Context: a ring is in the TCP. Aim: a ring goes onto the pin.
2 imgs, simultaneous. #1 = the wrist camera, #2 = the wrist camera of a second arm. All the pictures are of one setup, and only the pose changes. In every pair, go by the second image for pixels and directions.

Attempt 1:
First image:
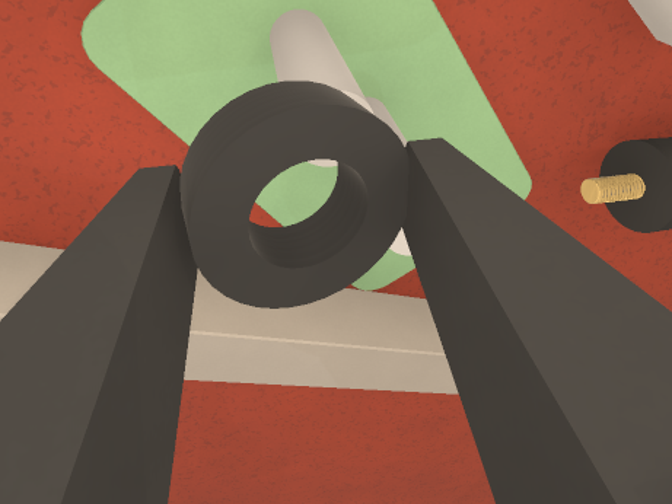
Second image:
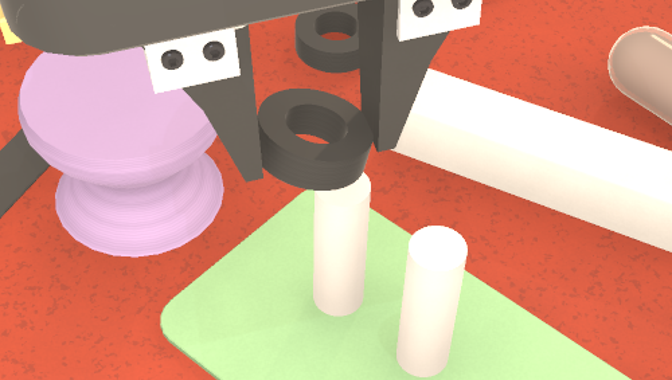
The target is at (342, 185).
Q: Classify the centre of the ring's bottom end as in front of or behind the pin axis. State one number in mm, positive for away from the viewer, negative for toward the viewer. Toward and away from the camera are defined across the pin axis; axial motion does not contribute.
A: -1.6

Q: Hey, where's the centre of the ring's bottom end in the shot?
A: (308, 153)

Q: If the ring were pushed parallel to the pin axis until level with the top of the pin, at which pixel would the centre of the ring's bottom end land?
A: (308, 189)

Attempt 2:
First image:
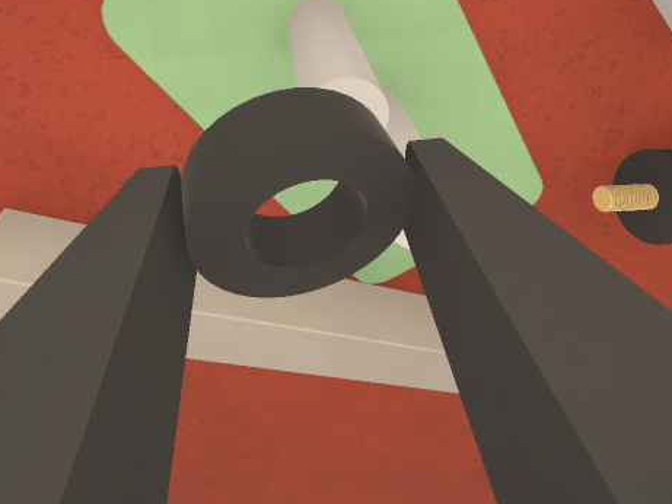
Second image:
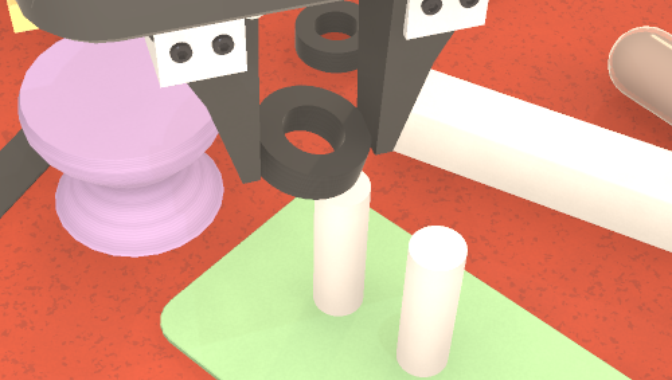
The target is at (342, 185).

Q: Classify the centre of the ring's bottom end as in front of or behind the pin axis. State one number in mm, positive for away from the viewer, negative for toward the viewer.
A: -2.9

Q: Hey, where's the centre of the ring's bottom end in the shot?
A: (305, 154)

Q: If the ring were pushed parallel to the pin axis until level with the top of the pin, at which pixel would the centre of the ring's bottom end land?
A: (305, 193)

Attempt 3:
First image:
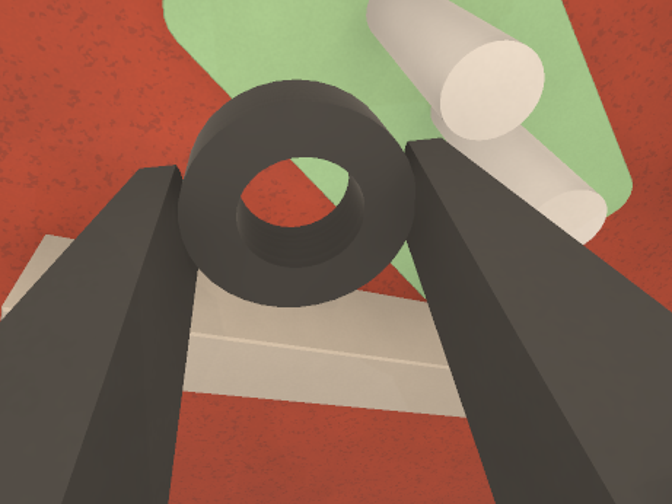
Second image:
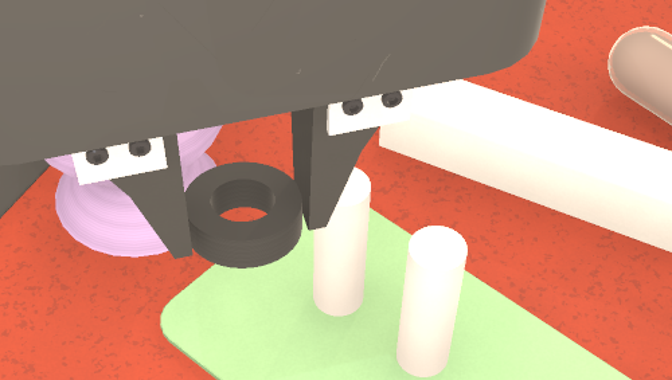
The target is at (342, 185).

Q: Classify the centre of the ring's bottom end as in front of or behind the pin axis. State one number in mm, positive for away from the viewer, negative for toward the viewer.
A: -14.8

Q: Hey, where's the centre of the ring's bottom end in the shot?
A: (244, 228)

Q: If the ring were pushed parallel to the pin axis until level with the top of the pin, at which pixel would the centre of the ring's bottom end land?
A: (244, 232)

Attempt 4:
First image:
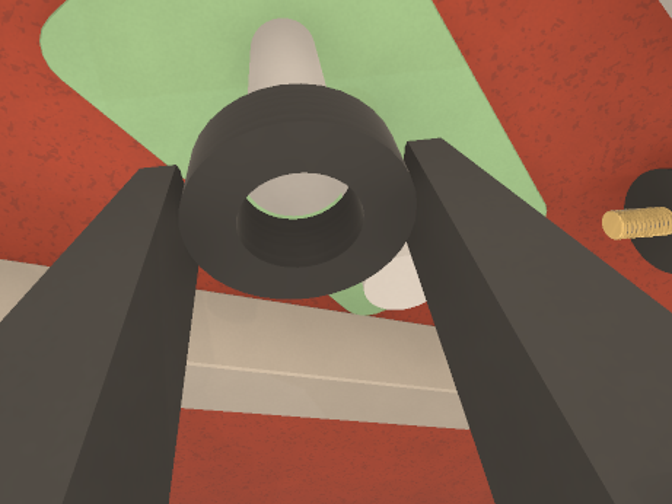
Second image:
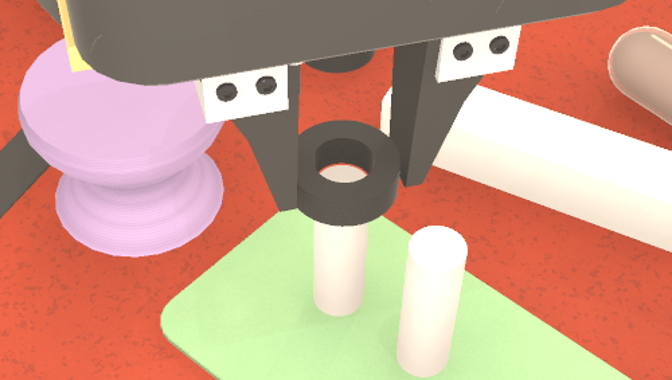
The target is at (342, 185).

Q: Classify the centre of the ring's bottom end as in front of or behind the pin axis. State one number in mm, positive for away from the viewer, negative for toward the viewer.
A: 0.0

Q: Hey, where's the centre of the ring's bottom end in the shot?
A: (342, 185)

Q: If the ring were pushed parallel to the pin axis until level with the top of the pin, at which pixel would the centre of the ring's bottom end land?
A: (342, 185)

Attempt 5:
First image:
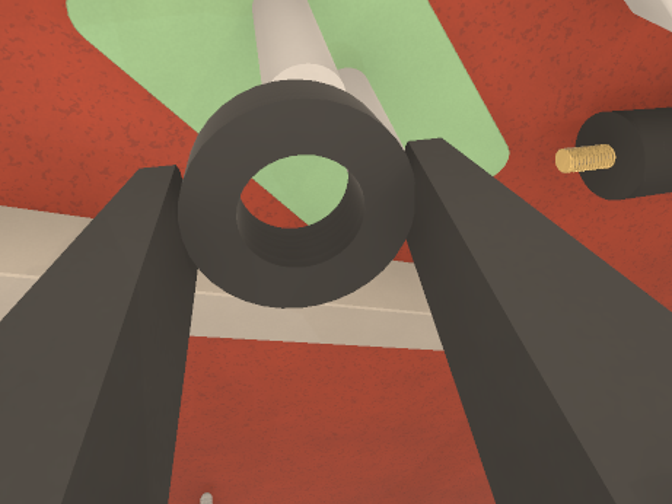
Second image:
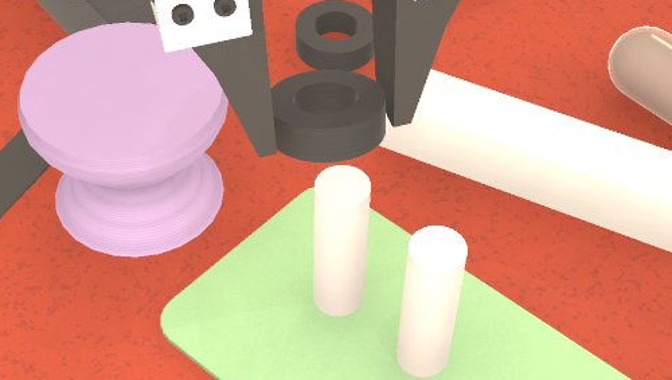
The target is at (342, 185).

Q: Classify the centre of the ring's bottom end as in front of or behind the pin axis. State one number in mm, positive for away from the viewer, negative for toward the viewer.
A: -1.3

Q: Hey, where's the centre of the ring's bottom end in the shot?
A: (326, 132)

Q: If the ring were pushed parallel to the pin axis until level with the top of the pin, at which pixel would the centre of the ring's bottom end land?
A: (325, 189)

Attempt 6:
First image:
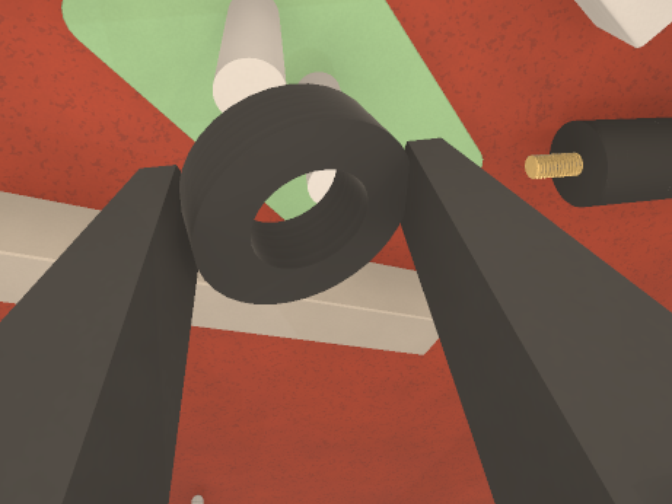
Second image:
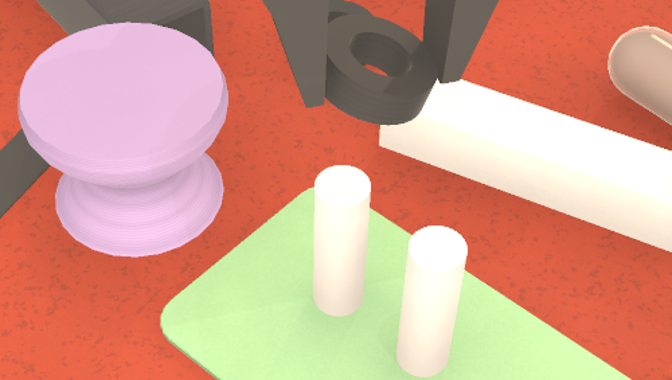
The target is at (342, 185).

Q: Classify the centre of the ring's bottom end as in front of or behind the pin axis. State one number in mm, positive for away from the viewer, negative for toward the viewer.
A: +3.8

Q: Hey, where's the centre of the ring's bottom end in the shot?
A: (367, 84)

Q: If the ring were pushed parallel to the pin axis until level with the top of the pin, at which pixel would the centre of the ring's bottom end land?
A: (362, 175)
